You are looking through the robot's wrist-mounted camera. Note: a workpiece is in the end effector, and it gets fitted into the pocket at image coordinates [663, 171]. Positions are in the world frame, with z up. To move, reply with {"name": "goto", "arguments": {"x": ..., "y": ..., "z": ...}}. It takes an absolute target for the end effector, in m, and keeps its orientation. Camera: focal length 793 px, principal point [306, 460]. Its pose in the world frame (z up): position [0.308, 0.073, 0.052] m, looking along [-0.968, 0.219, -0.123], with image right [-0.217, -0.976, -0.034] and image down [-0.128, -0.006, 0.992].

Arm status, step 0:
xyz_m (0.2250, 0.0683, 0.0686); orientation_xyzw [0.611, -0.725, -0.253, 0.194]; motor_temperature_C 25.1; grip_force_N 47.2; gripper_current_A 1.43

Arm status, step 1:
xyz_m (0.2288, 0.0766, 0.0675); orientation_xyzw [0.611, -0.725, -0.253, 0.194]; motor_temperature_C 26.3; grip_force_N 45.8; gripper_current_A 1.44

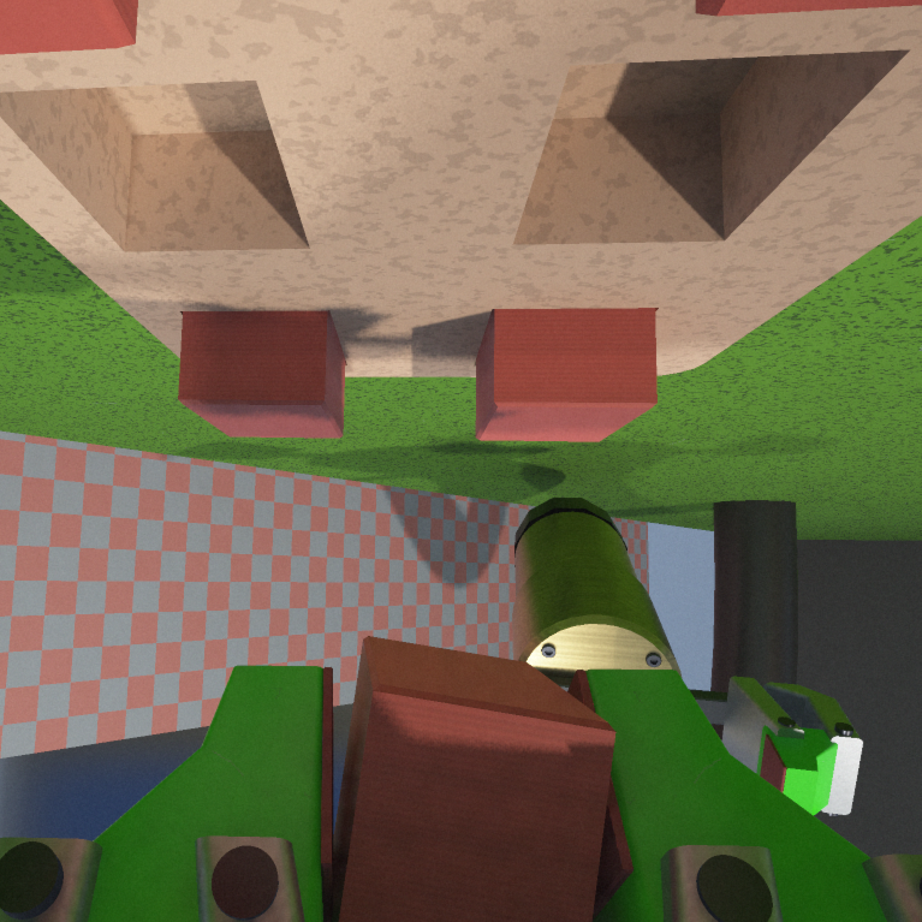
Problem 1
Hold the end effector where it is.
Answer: {"name": "goto", "arguments": {"x": 0.2288, "y": 0.0766, "z": 0.0675}}
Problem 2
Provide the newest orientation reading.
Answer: [0.611, -0.725, -0.253, 0.194]
